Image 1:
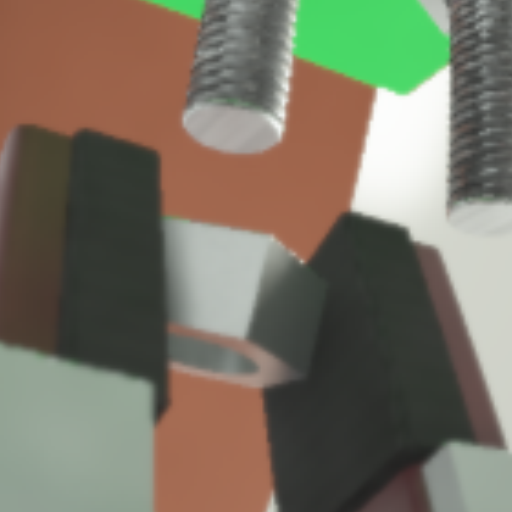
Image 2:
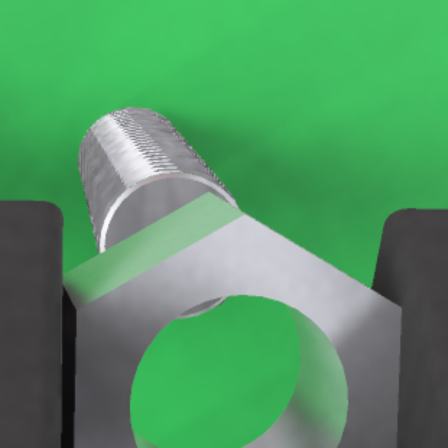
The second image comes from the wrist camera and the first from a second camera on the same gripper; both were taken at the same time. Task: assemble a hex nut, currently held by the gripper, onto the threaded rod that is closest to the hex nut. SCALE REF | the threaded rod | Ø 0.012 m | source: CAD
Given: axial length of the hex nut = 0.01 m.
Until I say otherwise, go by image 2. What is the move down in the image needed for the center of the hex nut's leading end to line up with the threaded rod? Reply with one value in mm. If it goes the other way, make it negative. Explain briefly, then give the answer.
Leading end at [203, 360], threaded rod at [175, 247]
Gap along the axis ≈ 17.0 mm
Pushed straight on, it lands at [176, 296]
Its miss has a component of 49.1 px down in the image
Scale that way ≈ 12.73 px/mm
Offset = 49.1 / 12.73 = 3.9 mm
Answer: -3.9
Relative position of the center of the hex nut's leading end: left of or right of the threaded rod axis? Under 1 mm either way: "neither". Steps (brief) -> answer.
Leading end at [203, 360], threaded rod at [175, 247]
Gap along the axis ≈ 17.0 mm
Pushed straight on, it lands at [176, 296]
Its miss has a component of 1.9 px right
Scale that way ≈ 12.96 px/mm
Offset = 1.9 / 12.96 = 0.1 mm
Answer: neither
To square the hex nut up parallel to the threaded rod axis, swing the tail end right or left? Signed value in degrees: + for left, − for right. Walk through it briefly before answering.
Leading end at [203, 360]
10 mm back along its center line: [239, 403]
If it were straight, that would be at [225, 410]
The difference has a component of 13.7 px right
At about 17.19 px/mm, that's 13.7 / 17.19 = 0.8 mm
Its tail end leans asin(0.8 / 10) = 5° that way, so its leading end points left
Answer: 5
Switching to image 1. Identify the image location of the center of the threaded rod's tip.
[231, 130]
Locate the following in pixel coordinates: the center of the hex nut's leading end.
[222, 260]
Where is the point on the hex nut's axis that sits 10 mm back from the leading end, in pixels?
[197, 352]
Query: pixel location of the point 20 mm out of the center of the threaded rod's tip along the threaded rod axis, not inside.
[204, 297]
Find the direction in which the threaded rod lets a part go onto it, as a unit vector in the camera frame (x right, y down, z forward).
[0.20, -0.86, 0.47]
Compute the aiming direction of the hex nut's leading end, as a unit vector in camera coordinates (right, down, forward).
[0.29, -0.85, 0.45]
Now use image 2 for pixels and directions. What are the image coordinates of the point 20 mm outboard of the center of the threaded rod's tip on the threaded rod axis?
[208, 314]
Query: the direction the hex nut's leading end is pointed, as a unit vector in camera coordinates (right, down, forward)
[-0.09, -0.07, 0.99]
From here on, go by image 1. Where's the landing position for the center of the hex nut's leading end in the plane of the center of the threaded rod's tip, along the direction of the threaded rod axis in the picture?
[244, 116]
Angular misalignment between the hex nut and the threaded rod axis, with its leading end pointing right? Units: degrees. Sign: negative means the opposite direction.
5
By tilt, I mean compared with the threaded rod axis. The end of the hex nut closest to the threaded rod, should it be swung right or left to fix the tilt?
It should be swung left.
